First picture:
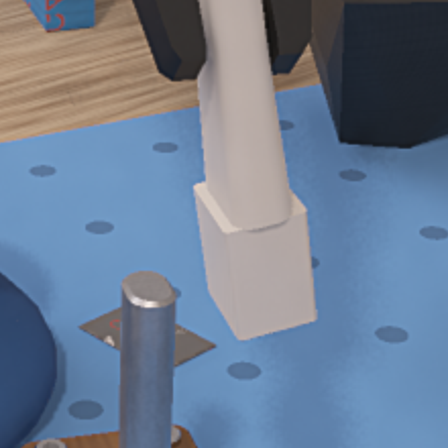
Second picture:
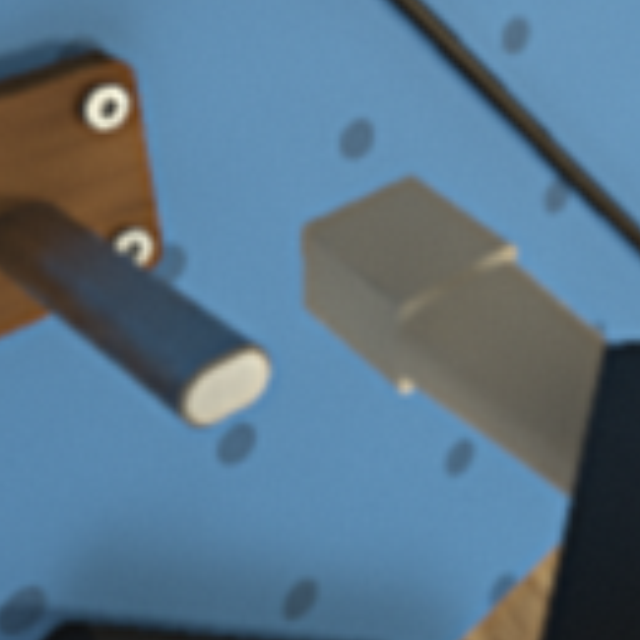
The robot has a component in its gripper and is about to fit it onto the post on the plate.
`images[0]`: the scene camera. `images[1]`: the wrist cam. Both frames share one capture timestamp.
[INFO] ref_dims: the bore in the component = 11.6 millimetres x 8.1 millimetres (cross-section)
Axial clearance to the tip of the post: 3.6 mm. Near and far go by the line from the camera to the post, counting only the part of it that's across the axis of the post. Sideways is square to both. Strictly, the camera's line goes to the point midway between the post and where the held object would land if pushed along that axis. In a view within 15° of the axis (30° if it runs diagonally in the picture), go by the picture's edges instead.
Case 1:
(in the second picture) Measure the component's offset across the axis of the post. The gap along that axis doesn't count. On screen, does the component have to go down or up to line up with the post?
Down

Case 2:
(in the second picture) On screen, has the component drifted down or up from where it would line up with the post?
Up
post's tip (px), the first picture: (148, 285)
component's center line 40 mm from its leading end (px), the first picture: (229, 37)
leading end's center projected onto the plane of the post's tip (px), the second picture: (339, 228)
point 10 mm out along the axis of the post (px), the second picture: (281, 427)
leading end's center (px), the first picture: (261, 305)

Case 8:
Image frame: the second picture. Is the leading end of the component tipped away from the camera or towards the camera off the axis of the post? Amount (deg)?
towards, 8°

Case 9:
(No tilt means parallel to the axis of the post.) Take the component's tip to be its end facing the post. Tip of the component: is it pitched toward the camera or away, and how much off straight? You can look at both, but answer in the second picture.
Toward, 8°
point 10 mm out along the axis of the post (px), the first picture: (150, 224)
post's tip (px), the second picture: (229, 388)
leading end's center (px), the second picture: (358, 239)
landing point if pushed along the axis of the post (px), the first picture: (259, 328)
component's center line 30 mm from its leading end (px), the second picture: (546, 384)

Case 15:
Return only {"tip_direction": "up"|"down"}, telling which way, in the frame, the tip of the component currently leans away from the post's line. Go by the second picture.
{"tip_direction": "up"}

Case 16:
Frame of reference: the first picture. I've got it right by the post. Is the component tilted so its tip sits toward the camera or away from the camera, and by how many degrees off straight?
Tip away from the camera, 3°

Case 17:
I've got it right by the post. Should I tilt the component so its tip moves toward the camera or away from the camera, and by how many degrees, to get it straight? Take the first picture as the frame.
Tip toward the camera, 3°

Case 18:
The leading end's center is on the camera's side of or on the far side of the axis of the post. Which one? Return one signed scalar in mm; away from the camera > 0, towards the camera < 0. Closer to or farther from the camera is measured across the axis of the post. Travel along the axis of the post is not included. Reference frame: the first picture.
-11

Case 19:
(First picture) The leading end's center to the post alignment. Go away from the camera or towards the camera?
away
